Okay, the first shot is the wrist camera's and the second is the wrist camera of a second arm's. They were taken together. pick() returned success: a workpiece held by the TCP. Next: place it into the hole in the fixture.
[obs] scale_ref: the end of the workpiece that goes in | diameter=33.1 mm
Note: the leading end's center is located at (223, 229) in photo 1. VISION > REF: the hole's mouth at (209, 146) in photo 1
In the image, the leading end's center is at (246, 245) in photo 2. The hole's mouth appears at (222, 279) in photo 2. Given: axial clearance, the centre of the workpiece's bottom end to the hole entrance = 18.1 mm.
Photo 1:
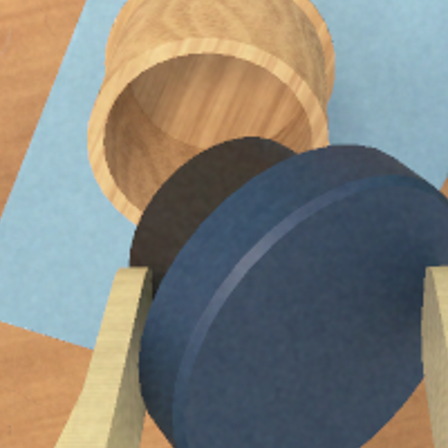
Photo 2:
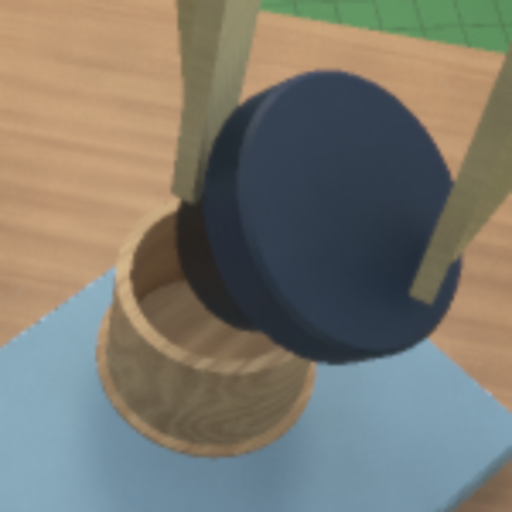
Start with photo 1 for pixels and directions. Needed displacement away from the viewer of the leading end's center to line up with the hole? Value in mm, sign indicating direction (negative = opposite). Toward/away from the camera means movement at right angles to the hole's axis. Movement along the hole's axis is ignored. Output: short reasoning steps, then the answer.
Photo 1: leading end at (223, 229), hole at (209, 146)
Photo 2: leading end at (246, 245), hole at (222, 279)
Let g be the gap along the axis, d the offset away from photo 1's camera, and s the offset to the right in photo 1
s ≈ 3.8 mm
In photo 1 it looks 11.7 mm out along the axis: 0.52 g + 0.86 d - 0.02 s = 11.7
In photo 2 it looks 6.6 mm out along the axis: 0.54 g - 0.79 d - 0.29 s = 6.6
Solving: g = 18.2 mm, d = 2.7 mm
Final answer: -2.7

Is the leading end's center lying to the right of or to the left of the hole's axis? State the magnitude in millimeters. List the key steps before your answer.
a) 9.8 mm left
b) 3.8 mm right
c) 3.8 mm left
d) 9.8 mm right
Leading end at (223, 229), hole at (209, 146)
Gap along the axis ≈ 18.1 mm
Pushed straight in, it lands at (230, 163)
Its miss has a component of 23.6 px to the right
Scale that way ≈ 6.19 px/mm
Offset = 23.6 / 6.19 = 3.8 mm
Final answer: b

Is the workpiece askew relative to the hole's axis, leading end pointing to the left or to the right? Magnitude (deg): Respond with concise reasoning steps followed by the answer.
Leading end at (223, 229)
20 mm back along its center line: (301, 306)
If it were straight, that would be at (212, 321)
The difference has a component of 87.1 px to the right
At about 7.62 px/mm, that's 87.1 / 7.62 = 11.4 mm
Its tail end leans asin(11.4 / 20) = 35° that way, so its leading end points to the left
Final answer: 35° left

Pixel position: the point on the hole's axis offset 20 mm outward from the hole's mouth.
(197, 218)

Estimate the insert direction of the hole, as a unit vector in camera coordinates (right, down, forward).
[-0.06, -0.37, 0.93]

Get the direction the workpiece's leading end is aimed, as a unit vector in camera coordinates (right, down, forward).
[-0.62, -0.34, 0.71]

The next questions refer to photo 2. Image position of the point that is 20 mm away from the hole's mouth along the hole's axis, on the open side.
(236, 217)

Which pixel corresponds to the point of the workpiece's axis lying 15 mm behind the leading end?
(304, 226)

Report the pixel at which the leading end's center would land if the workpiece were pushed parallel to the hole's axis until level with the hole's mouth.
(233, 300)

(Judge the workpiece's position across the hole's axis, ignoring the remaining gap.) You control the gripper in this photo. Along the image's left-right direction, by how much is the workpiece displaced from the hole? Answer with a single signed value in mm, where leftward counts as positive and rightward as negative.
-2.7 mm

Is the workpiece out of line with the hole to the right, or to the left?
right

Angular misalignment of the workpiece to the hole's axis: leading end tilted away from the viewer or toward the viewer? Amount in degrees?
10° away

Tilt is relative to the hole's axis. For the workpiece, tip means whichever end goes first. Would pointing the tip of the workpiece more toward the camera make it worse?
No
